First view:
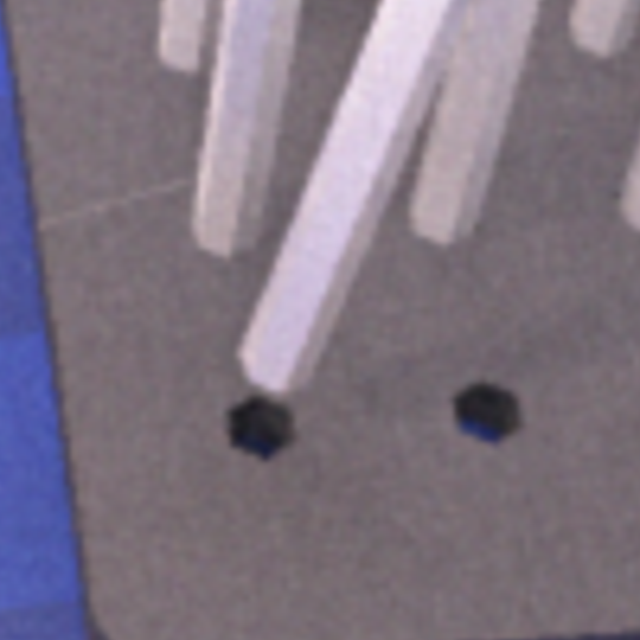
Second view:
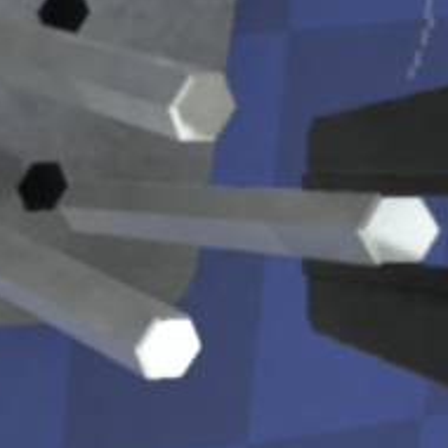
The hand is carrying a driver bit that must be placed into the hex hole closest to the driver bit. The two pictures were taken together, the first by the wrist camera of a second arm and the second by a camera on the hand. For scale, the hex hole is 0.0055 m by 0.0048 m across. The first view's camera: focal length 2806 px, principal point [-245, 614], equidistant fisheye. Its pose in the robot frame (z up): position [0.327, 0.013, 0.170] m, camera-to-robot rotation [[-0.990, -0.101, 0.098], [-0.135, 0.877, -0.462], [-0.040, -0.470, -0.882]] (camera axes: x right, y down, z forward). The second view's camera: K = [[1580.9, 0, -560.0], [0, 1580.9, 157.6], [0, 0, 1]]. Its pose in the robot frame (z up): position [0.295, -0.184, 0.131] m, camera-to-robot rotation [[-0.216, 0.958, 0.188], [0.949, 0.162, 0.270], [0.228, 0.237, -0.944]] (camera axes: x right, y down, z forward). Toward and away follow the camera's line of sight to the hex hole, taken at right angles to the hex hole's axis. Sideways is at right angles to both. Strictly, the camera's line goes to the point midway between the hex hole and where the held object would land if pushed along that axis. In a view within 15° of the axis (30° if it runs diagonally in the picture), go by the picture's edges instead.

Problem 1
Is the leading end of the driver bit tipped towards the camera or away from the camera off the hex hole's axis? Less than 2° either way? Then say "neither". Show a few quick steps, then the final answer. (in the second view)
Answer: If it were straight, the driver bit would be seen about 39° from end-on
It's seen about 22° from end-on
Its back end leans 39 - 22 = 17° towards the camera, so its leading end points away from the camera
=> Away
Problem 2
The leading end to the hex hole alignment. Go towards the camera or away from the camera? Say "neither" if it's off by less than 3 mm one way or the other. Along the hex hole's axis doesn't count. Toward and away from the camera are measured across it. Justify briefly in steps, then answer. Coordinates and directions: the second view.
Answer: The second view: leading end at [85, 206], hex hole at [42, 186]
The first view: leading end at [272, 371], hex hole at [261, 426]
Let g be the gap along the axis, d the offset away from the second view's camera, and s the offset downward in the second view
s ≈ 0.1 mm
In the second view it looks 4.0 mm out along the axis: 0.6 g + 0.8 d = 4.0
In the first view it looks 3.8 mm out along the axis: 0.54 g - 0.84 d + 0.05 s = 3.8
Solving: g = 6.8 mm, d = -0.1 mm
=> neither
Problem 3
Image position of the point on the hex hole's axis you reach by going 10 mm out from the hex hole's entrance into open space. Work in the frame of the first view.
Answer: [278, 346]
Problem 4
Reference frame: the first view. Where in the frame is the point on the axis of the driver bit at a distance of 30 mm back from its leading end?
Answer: [420, 16]
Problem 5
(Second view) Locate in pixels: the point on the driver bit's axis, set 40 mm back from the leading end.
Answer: [343, 225]
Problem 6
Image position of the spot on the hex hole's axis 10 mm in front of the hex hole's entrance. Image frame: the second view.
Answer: [110, 216]
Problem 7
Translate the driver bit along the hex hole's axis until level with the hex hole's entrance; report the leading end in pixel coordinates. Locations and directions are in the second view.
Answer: [40, 187]
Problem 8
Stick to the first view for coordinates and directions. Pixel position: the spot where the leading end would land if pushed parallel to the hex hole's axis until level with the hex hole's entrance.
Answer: [260, 424]
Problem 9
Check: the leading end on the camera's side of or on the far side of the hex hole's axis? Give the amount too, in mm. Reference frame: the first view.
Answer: Far side, 0.2 mm
